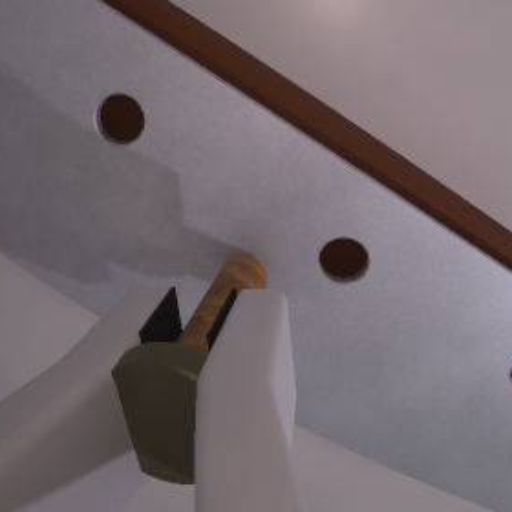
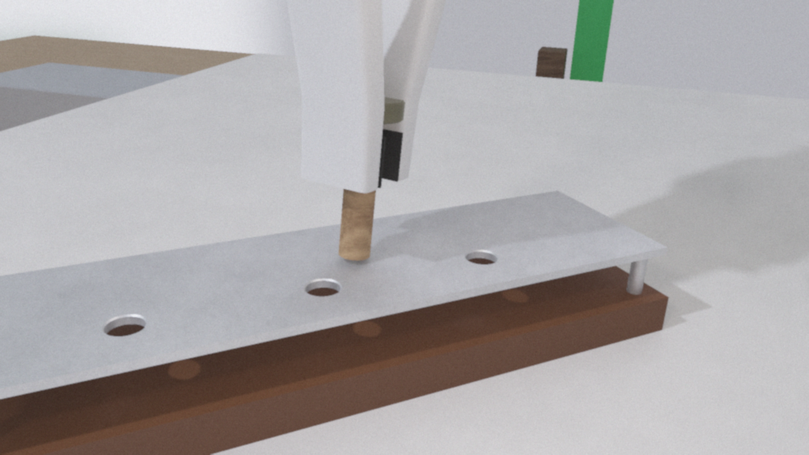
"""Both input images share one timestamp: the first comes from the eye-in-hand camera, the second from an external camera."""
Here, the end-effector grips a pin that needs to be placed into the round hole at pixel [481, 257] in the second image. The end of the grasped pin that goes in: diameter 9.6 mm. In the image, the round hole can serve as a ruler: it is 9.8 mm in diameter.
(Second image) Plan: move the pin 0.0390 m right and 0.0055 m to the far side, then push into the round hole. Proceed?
No. Swing the pin's tail end 4 degrees left and 5 degrees to the near side, pivoting on its tip. Then make that move, and push it straight in.
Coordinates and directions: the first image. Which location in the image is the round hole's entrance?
x=118, y=120
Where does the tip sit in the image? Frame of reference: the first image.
x=244, y=277
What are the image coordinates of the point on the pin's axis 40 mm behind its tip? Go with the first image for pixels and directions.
x=182, y=397
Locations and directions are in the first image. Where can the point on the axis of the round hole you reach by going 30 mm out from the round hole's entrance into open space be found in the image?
x=54, y=165
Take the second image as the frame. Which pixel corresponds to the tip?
x=354, y=254
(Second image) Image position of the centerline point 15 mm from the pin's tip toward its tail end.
x=358, y=207
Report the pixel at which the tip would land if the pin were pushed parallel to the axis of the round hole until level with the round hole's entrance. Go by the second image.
x=354, y=259
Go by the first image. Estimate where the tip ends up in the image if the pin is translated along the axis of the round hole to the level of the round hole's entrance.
x=245, y=274
